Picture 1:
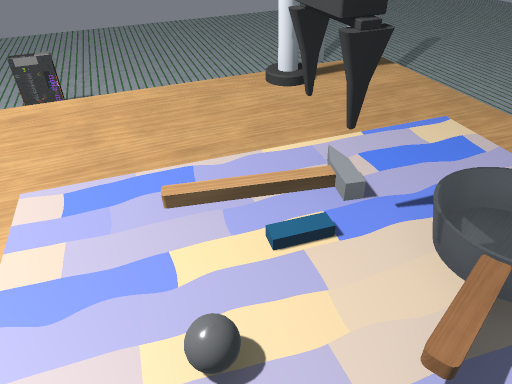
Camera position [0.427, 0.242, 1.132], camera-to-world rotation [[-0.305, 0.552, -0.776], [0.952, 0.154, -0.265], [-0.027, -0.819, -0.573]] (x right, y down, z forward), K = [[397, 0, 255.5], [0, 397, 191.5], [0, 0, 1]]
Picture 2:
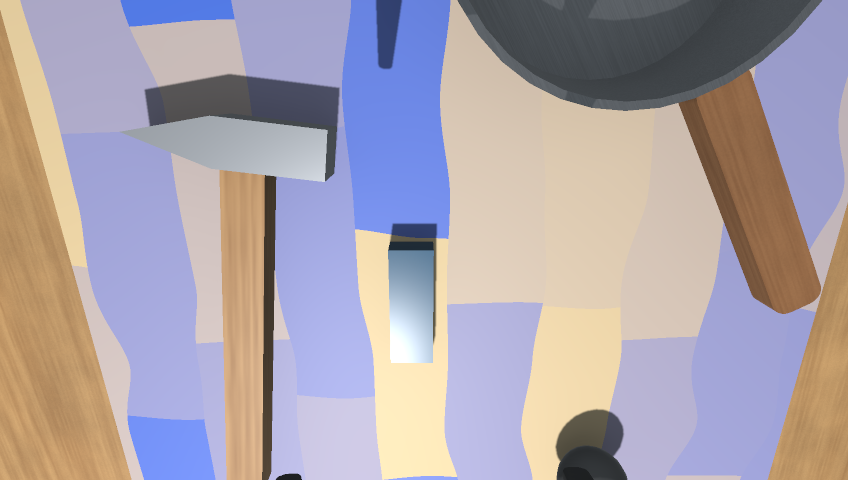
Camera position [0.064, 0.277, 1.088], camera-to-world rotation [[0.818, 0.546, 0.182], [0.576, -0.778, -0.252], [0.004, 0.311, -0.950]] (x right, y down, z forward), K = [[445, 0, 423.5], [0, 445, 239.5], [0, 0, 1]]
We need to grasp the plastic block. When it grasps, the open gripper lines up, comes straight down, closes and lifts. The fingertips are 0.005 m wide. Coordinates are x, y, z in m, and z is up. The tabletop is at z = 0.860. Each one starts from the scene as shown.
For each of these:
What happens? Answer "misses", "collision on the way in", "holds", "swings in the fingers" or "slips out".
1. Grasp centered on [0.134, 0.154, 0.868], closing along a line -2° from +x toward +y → slips out
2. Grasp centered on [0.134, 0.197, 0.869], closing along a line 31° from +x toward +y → holds
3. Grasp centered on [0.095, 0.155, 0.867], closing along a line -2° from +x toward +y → collision on the way in
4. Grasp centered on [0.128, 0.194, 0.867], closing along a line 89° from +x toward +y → collision on the way in
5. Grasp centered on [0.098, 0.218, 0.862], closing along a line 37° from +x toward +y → misses
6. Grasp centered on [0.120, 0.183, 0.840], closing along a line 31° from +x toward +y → collision on the way in
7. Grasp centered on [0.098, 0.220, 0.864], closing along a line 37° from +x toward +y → misses
